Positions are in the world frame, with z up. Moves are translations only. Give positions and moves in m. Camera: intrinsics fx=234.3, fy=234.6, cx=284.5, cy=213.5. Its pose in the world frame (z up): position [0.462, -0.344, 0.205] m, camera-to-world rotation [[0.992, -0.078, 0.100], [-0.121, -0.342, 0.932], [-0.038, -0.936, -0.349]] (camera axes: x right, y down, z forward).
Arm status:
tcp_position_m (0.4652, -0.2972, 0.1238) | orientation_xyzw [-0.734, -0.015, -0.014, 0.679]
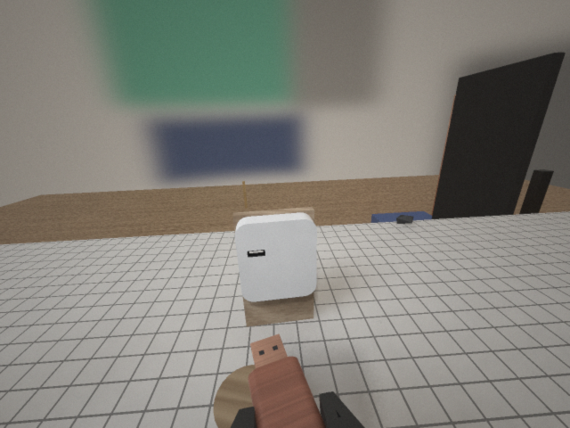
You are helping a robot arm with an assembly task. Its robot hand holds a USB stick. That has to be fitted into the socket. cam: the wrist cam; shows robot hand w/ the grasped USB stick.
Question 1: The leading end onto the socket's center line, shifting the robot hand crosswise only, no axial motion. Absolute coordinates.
(0.4619, -0.2972, 0.1222)
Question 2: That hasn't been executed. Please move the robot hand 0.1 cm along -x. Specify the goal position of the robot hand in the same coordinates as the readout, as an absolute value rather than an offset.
(0.4642, -0.2972, 0.1238)
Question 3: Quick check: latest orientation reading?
[-0.734, -0.015, -0.014, 0.679]
